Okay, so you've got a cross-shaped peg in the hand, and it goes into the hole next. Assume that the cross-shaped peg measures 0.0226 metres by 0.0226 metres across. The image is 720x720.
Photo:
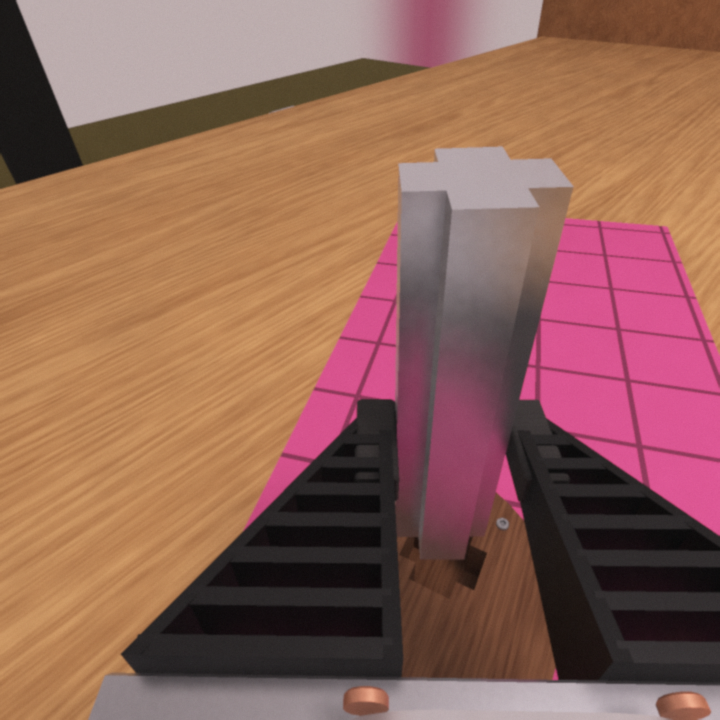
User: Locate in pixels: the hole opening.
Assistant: (443, 553)
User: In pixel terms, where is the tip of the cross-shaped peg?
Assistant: (437, 517)
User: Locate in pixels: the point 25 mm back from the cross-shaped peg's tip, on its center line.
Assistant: (444, 458)
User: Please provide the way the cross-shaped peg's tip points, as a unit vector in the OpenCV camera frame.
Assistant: [0.04, 0.75, 0.66]
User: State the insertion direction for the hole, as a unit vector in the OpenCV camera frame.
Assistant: [0.04, 0.75, 0.66]
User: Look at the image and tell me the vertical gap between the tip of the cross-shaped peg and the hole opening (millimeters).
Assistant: 39.8
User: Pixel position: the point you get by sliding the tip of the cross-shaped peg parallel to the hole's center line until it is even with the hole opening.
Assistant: (429, 585)
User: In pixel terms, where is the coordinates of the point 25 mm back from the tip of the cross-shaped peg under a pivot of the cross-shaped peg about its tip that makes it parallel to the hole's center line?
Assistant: (444, 458)
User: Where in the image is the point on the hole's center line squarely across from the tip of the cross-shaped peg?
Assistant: (453, 483)
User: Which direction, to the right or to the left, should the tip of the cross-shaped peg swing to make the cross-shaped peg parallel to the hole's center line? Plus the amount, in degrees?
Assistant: 0°
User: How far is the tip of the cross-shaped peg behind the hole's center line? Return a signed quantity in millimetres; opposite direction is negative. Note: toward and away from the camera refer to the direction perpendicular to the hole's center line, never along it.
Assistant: -11.5
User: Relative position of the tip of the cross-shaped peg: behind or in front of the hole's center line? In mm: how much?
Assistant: 11.5 mm in front
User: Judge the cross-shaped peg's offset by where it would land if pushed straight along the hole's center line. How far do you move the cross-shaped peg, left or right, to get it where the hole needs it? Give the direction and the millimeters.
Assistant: 3.0 mm right
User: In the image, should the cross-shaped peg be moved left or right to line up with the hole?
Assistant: Right
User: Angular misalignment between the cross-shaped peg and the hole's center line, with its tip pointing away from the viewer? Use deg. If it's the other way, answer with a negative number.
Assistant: 0
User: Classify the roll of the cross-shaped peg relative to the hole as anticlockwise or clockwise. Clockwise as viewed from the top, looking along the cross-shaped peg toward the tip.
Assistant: anticlockwise
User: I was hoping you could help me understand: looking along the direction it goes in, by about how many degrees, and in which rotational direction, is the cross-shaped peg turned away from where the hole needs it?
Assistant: 27° counterclockwise
